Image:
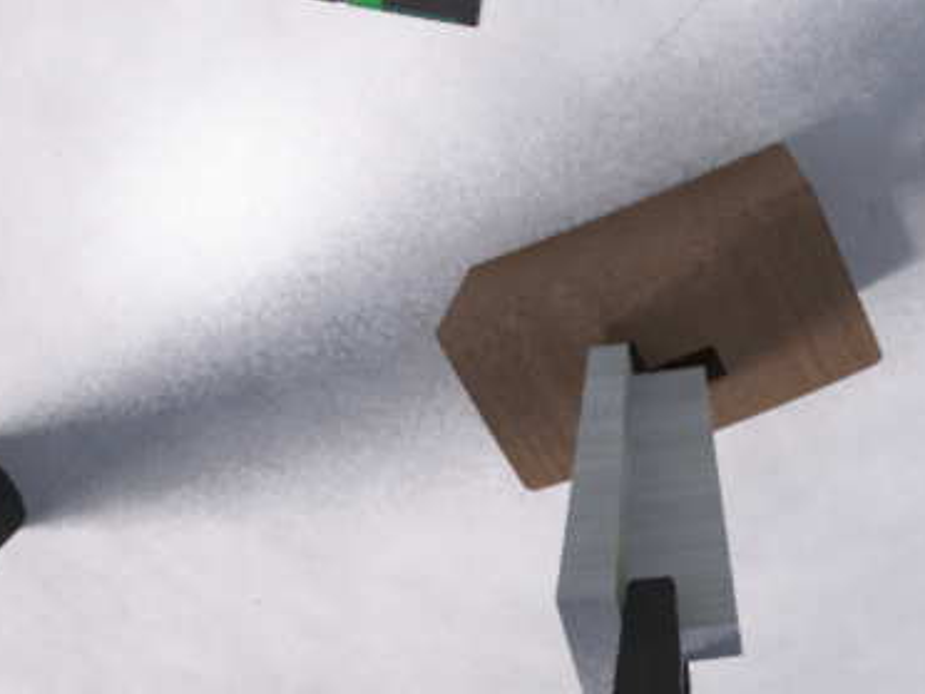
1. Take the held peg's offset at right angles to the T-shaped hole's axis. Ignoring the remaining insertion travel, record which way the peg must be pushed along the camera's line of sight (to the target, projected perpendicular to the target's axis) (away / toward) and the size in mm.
Away, 1.6 mm
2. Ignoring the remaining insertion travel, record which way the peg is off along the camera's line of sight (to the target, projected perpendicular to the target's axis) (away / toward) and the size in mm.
Toward, 1.6 mm
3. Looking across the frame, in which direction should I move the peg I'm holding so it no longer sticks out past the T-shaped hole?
To the right.
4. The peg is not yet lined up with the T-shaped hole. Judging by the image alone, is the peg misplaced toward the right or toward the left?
Toward the left
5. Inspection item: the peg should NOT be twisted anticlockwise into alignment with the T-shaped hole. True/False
False
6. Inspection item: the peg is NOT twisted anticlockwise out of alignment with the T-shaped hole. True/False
True
